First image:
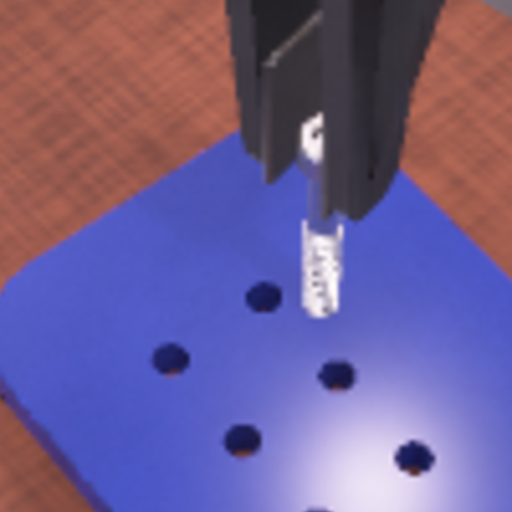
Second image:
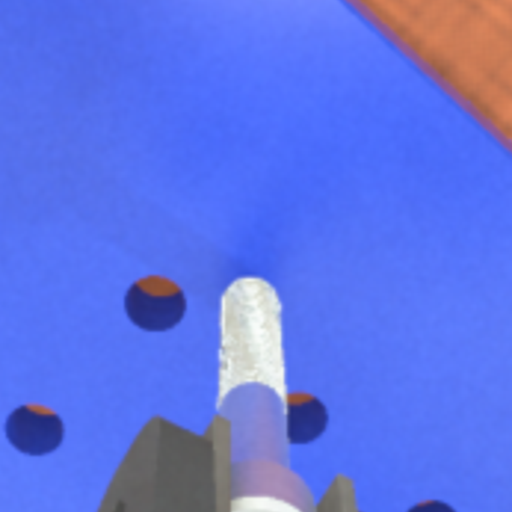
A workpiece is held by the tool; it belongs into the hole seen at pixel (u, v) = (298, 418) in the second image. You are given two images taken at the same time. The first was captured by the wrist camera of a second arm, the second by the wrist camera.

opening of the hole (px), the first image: (337, 376)
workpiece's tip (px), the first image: (320, 303)
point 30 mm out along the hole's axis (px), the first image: (341, 253)
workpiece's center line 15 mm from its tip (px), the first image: (323, 241)
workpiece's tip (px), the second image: (250, 303)
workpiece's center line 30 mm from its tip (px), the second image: (253, 489)
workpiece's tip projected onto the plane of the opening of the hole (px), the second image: (250, 302)
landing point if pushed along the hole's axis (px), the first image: (320, 304)

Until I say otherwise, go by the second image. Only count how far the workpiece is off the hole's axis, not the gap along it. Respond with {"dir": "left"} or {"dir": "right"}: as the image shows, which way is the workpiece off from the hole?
{"dir": "left"}

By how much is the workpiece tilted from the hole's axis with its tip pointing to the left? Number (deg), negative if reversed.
+1

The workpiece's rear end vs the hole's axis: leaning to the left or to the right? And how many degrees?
right, 1°

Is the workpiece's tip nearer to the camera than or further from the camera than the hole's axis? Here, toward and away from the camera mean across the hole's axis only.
nearer

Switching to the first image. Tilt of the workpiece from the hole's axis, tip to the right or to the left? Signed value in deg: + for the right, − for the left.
-1
